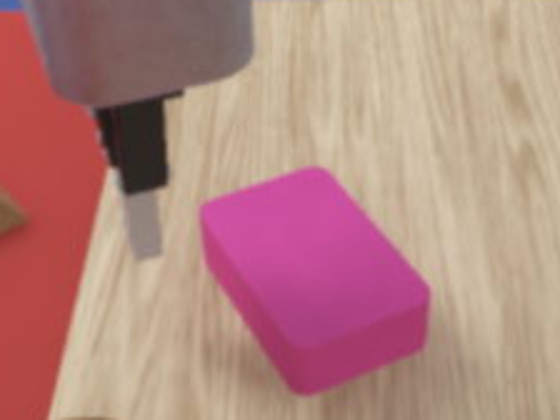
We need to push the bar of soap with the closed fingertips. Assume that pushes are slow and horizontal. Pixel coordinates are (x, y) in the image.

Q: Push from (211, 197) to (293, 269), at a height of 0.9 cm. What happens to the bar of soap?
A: It slides along with almost no turn.
